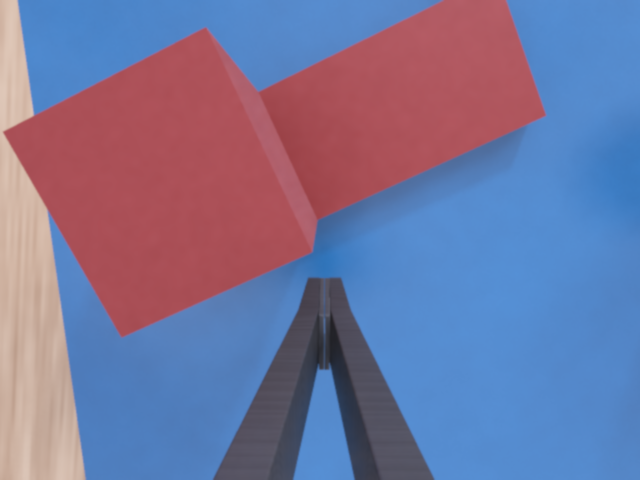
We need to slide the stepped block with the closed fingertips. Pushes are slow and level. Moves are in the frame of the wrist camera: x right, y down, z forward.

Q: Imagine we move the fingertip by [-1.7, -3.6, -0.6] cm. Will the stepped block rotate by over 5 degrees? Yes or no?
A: No

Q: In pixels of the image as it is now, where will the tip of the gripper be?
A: [276, 201]

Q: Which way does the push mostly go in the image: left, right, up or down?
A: up

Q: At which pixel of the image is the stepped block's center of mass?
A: [259, 166]
